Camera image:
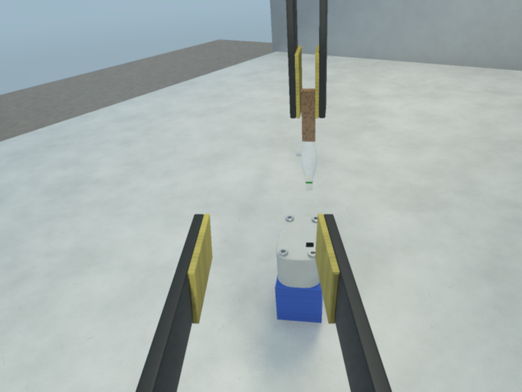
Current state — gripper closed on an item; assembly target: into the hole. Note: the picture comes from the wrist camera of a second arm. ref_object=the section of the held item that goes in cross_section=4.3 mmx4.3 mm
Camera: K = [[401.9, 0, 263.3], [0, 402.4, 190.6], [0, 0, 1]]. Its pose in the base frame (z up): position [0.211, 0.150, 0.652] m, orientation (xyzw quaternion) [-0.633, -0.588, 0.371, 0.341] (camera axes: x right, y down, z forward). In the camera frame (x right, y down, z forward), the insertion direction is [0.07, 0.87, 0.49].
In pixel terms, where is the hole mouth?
(309, 244)

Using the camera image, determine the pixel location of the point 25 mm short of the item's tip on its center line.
(308, 152)

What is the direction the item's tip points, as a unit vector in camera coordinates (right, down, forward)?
[0.07, 0.85, 0.52]

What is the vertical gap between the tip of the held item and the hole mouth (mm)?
40

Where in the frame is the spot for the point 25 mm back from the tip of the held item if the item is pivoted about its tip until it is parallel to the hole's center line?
(308, 151)

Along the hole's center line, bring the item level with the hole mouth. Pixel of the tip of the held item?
(310, 242)

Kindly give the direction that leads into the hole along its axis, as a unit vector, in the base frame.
[0.00, 0.00, -1.00]

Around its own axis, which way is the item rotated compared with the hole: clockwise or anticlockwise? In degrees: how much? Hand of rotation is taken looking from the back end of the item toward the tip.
Can't tell exactly from this view: probably between 39 deg clockwise and 19 deg anticlockwise. A closer look or another angle would help.

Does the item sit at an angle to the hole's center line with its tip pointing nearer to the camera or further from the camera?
Further

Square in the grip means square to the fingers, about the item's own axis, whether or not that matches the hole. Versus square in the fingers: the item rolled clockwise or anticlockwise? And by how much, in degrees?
Can't tell exactly from this view: probably between 33 deg clockwise and 25 deg anticlockwise. I'd look again from closer, or from another side.

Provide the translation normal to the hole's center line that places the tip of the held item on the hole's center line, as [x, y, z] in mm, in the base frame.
[2.8, -0.5, 0.0]

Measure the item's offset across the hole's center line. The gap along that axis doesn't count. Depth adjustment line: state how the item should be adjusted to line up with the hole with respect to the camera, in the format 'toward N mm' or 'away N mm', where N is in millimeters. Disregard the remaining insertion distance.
toward 3 mm

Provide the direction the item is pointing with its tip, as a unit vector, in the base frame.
[-0.03, 0.00, -1.00]

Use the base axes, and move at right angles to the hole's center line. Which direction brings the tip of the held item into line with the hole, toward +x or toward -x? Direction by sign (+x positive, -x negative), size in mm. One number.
3
